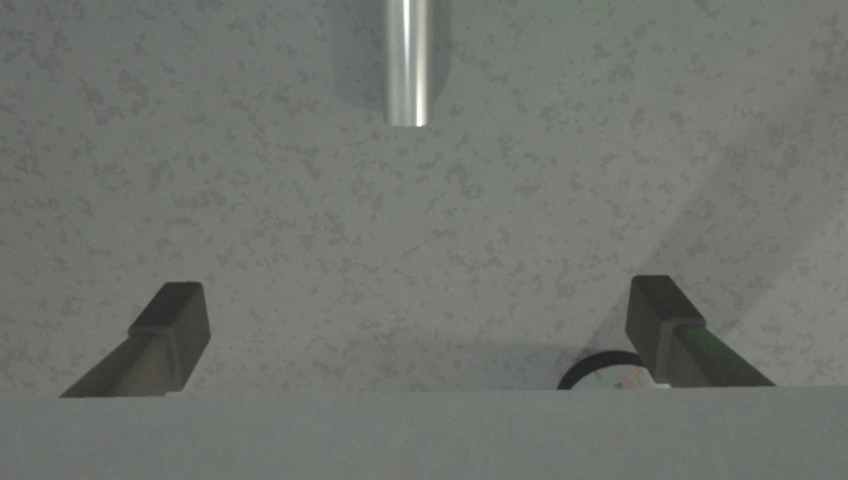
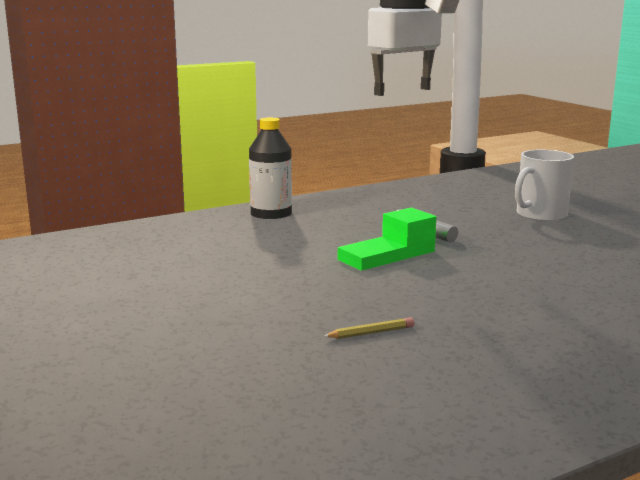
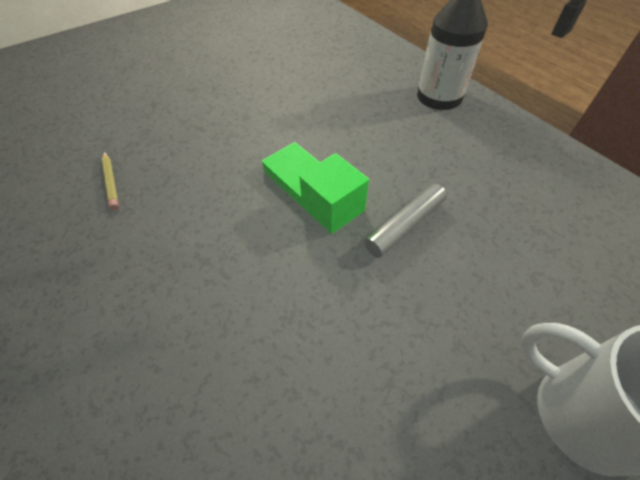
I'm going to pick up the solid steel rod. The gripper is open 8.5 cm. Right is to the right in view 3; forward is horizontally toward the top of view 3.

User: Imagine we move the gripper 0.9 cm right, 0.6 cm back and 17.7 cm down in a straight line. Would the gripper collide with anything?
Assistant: No
